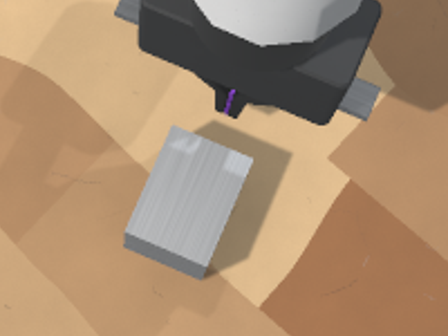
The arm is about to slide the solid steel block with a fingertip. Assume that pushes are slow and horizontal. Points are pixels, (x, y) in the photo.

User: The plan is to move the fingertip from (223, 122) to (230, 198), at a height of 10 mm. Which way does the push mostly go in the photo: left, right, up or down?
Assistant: down

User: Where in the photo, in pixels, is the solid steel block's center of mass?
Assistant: (187, 204)

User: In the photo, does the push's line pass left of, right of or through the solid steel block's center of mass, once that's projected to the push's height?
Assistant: Right of it

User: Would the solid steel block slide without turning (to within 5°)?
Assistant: No
